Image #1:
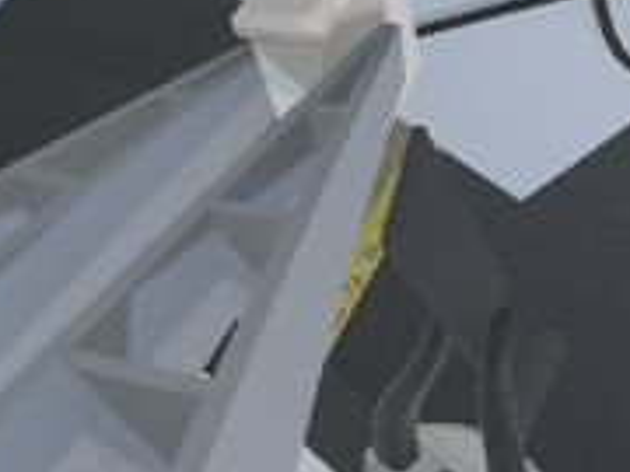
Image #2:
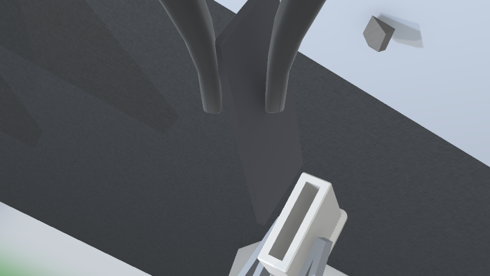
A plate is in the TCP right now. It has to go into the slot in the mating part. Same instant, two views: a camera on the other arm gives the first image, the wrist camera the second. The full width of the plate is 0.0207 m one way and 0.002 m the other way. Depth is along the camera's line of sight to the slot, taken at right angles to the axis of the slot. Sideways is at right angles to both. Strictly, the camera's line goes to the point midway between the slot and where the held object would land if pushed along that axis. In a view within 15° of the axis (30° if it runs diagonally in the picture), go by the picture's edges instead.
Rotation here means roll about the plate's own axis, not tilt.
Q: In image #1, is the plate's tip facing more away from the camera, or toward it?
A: toward

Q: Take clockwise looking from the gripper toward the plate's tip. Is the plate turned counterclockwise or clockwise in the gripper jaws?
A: clockwise

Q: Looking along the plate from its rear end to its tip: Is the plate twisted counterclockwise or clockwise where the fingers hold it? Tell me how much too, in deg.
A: 31° clockwise
